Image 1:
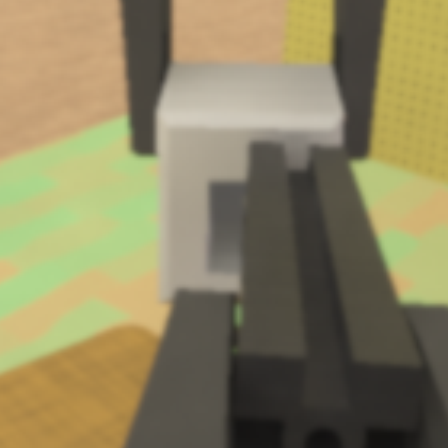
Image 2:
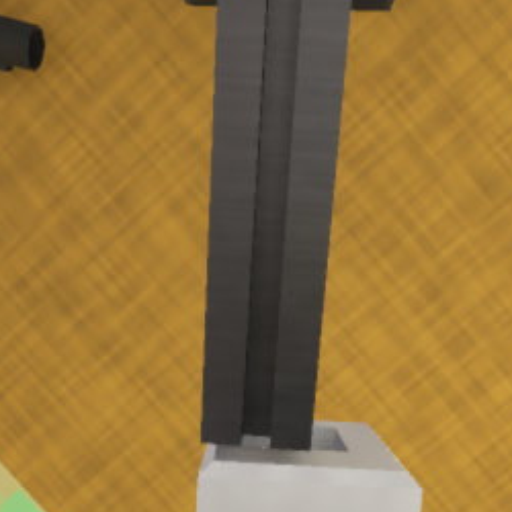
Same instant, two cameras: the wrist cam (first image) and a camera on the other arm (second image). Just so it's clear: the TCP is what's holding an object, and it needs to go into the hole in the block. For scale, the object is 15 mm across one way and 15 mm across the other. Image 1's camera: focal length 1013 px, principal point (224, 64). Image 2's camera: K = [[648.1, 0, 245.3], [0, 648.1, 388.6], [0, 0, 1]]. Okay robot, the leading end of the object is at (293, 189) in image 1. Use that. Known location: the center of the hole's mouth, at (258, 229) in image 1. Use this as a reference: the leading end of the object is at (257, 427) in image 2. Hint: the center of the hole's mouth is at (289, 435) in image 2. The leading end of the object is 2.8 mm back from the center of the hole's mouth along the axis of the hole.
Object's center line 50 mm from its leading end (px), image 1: (307, 314)
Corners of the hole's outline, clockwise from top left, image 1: (207, 180), (311, 182), (308, 276), (206, 273)
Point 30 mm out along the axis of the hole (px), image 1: (257, 327)
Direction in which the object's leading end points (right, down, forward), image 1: [0.04, -0.15, 0.99]
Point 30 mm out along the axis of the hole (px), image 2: (302, 244)
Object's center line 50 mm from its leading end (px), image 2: (282, 51)
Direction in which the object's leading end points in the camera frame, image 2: [-0.06, 0.95, 0.29]
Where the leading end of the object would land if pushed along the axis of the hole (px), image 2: (256, 446)
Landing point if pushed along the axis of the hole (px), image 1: (292, 182)
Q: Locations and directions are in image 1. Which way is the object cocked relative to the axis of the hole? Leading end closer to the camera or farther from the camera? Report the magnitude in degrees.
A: Farther, 8°
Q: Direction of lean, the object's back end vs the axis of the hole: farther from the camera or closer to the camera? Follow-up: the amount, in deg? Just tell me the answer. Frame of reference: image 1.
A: Closer, 8°
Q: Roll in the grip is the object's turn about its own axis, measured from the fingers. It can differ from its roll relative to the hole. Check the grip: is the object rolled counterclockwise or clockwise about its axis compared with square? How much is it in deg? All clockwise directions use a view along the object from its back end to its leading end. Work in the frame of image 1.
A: 0°
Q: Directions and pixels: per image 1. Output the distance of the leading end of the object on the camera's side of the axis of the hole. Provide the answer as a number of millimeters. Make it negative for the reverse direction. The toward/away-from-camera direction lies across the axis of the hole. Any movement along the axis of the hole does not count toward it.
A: 8.0
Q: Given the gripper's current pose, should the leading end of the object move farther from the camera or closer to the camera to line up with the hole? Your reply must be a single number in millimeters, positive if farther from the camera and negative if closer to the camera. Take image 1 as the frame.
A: 8.0
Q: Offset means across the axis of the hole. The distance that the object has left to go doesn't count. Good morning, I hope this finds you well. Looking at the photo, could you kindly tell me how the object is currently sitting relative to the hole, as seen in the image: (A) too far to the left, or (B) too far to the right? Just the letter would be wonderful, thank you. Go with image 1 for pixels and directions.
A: B
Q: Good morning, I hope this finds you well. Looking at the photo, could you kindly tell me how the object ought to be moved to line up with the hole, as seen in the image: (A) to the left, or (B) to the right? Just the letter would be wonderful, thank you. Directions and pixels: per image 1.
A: A
